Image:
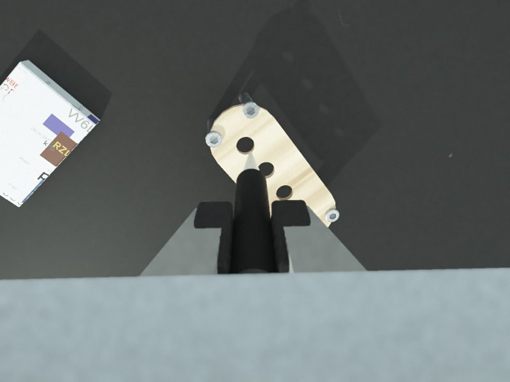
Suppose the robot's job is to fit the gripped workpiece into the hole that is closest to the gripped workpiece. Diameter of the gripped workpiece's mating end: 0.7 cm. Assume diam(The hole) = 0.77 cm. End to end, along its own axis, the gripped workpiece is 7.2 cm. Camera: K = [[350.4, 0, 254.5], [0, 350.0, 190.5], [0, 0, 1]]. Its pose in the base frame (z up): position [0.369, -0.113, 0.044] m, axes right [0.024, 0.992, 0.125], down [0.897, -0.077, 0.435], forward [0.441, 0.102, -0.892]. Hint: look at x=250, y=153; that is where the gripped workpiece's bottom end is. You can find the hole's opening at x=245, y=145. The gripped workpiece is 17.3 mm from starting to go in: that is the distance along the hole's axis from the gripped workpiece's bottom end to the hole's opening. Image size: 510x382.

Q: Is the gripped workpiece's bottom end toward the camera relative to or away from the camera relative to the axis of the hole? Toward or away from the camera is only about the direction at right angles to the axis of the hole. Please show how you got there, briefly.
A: Tip at x=250, y=153, hole at x=245, y=145
Gap along the axis ≈ 17.3 mm
Pushed straight in, it lands at x=245, y=139
Its miss has a component of 6.1 px toward the camera
Scale that way ≈ 2.35 px/mm
Offset = 6.1 / 2.35 = 2.6 mm
=> Toward

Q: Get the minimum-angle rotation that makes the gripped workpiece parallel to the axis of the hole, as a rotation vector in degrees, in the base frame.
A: [-6, 0, 0]

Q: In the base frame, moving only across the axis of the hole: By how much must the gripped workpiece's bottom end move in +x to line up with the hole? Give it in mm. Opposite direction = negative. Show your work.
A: Move right ≈ -0.9 mm, along [-0.26, 0.96, 0.00]
Move away from the camera ≈ 2.6 mm, along [0.96, 0.26, 0.00]
x: -0.9 × -0.26 + 2.6 × 0.96 = 2.7 mm
=> 2.7

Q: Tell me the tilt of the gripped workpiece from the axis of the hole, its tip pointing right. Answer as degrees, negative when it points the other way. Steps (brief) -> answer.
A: Tip at x=250, y=153
50 mm back along its center line: x=252, y=227
If it were straight, that would be at x=275, y=226
The difference has a component of 22.0 px left
At about 4.29 px/mm, that's 22.0 / 4.29 = 5.1 mm
Its tail end leans asin(5.1 / 50) = 6° that way, so its tip points right
=> 6

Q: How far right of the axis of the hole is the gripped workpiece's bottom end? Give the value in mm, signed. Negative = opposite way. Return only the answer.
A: 0.9

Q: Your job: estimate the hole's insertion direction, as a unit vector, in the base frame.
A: [0.00, 0.00, -1.00]

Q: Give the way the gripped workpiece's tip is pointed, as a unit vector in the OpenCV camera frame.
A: [-0.02, -0.44, 0.90]
